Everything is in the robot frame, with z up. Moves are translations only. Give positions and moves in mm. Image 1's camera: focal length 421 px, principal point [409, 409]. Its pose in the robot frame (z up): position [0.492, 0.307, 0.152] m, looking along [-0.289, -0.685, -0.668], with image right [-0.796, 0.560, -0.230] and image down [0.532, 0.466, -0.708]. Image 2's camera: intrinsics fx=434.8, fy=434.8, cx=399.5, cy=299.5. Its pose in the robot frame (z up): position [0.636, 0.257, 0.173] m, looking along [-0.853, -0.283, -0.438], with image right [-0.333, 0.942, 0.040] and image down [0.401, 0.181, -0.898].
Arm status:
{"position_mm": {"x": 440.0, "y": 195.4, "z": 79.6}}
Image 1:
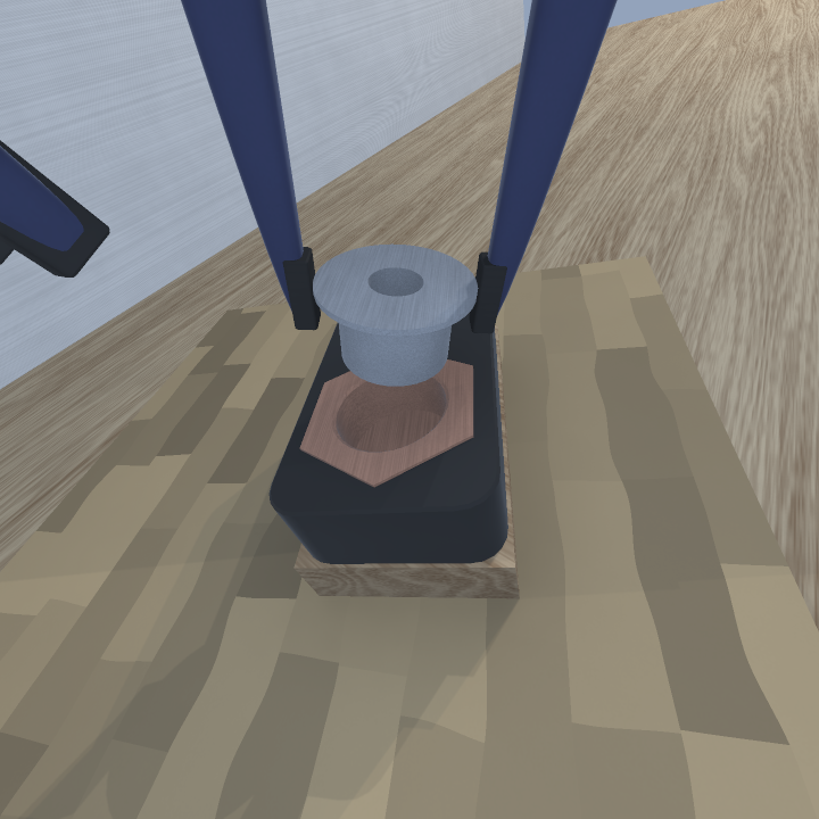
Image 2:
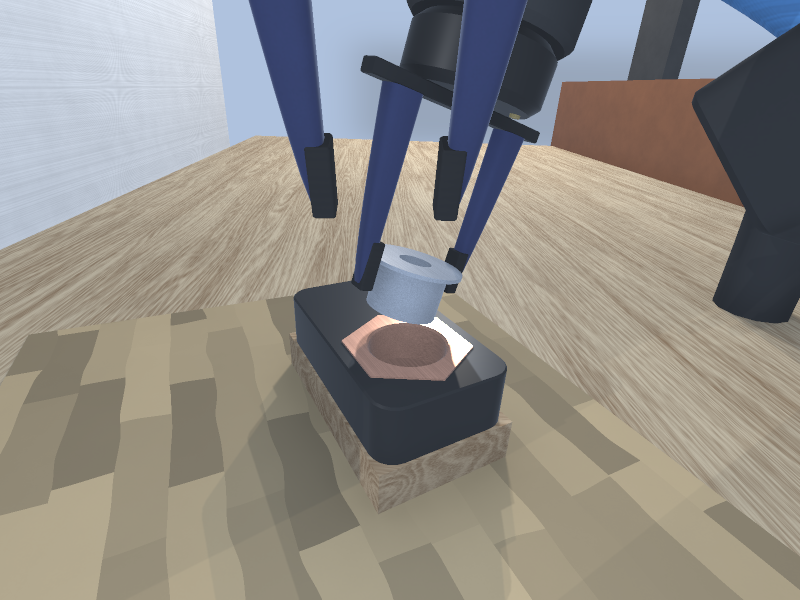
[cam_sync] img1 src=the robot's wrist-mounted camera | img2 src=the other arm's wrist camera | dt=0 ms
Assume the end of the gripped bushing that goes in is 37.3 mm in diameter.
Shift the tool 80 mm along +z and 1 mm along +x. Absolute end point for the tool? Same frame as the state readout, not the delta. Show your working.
Now at {"x": 440.0, "y": 195.4, "z": 79.6}
Move by {"x": 1.0, "y": 0.0, "z": 80.0}
x: 440.0 + 1.0 = 441.0
y: 195.4 + 0.0 = 195.4
z: 79.6 + 80.0 = 159.6
Answer: {"x": 441.0, "y": 195.4, "z": 159.6}
